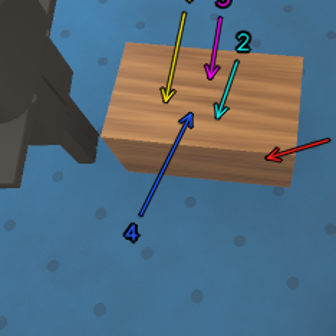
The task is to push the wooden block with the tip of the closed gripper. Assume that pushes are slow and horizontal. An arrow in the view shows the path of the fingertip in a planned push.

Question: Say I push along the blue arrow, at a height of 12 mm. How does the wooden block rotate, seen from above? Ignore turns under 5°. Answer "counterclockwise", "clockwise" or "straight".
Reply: clockwise
